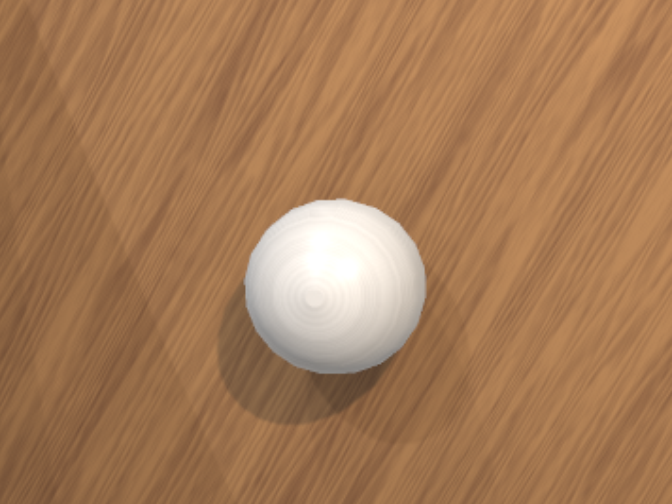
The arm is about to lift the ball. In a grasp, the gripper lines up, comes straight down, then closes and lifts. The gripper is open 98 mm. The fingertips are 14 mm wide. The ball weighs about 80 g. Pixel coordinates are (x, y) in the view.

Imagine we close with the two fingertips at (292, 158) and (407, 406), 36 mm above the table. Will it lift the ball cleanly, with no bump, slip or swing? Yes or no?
Yes
